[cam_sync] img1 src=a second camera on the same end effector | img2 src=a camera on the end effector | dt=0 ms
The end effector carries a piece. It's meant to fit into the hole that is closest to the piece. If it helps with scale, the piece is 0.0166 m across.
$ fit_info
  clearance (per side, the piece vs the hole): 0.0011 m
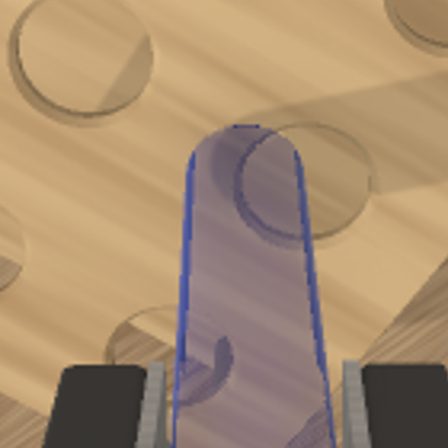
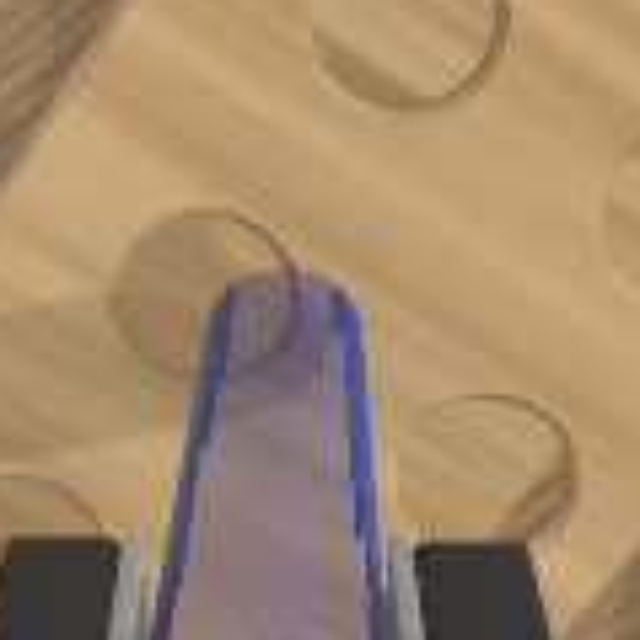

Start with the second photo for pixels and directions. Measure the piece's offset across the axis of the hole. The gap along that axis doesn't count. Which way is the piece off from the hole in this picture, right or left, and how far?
Right, 8.7 mm
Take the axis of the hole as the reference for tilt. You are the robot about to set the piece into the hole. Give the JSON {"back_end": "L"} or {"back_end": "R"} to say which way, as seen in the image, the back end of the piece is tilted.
{"back_end": "L"}
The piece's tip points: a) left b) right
b
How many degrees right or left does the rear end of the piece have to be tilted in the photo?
1.6° right.
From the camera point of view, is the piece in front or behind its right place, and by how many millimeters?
Behind, 3.0 mm
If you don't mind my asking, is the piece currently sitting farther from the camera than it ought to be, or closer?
farther
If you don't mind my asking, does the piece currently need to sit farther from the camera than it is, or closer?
closer
